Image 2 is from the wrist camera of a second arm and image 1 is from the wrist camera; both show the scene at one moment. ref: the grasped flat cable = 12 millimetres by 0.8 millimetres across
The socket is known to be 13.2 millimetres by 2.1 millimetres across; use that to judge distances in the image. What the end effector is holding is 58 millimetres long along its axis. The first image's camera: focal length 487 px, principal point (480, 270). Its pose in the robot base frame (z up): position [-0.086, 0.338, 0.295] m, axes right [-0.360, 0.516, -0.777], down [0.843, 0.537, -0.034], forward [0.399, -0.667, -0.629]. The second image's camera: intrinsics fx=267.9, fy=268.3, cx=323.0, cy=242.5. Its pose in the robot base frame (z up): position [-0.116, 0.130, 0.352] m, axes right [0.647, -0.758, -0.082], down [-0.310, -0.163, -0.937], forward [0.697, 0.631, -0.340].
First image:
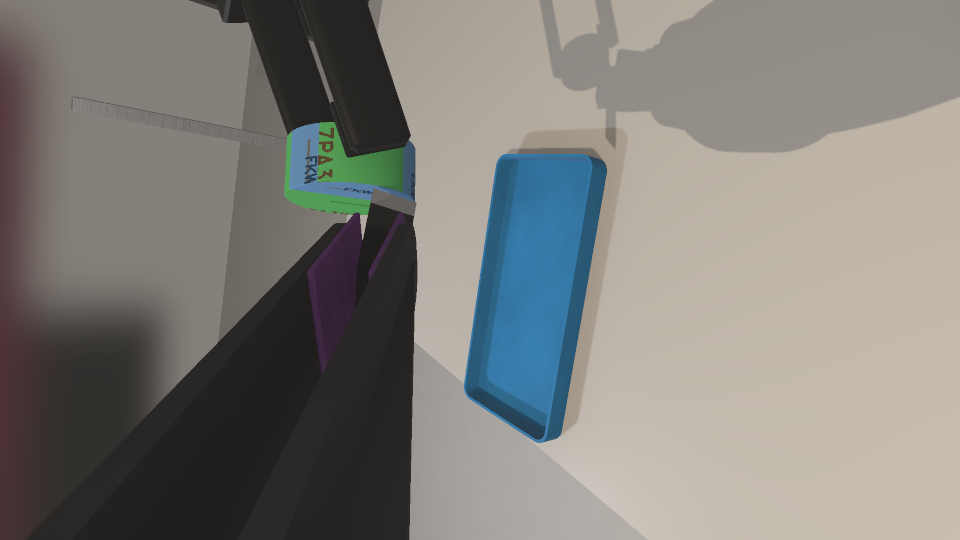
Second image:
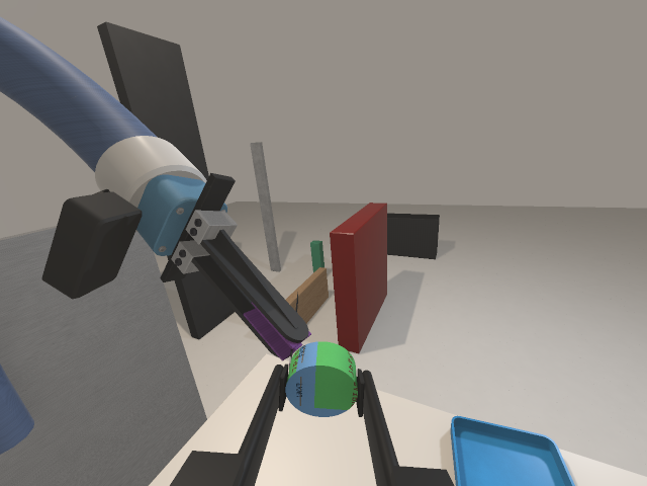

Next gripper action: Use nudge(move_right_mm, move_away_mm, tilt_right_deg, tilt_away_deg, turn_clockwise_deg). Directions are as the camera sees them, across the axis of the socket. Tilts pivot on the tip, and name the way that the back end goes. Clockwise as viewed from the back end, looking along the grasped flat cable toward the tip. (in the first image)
nudge(-11.2, 20.4, 9, 6, 2)
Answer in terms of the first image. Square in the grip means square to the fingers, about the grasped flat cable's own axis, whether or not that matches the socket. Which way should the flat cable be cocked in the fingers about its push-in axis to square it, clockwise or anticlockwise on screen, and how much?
anticlockwise, 30°
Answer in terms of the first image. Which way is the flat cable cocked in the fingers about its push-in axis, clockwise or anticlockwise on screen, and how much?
clockwise, 30°
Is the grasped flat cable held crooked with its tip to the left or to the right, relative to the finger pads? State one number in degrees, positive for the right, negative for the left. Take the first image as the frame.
8
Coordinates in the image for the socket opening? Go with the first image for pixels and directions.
(354, 204)
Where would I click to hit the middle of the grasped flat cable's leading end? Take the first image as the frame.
(395, 195)
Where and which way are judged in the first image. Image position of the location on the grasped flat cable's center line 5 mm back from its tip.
(391, 213)
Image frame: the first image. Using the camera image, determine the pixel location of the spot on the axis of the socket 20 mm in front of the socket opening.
(352, 271)
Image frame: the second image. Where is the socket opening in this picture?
(329, 369)
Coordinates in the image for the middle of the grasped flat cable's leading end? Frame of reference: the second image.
(289, 369)
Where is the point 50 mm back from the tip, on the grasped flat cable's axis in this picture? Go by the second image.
(297, 304)
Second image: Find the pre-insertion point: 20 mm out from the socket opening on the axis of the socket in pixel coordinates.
(330, 343)
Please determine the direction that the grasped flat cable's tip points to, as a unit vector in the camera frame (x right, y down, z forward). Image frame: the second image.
[0.00, 0.55, -0.83]
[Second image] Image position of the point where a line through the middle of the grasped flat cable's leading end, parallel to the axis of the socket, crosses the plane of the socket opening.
(289, 372)
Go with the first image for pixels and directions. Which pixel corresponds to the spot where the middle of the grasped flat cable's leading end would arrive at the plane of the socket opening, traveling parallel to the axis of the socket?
(395, 188)
